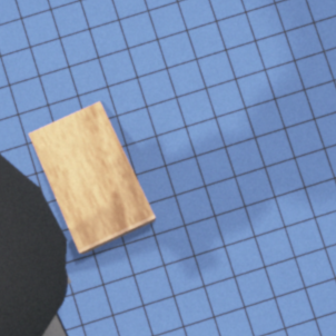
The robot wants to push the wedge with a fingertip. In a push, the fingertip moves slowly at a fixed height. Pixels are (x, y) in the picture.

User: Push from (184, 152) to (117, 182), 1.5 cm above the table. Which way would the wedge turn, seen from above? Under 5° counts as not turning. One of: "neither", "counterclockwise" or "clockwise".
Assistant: neither
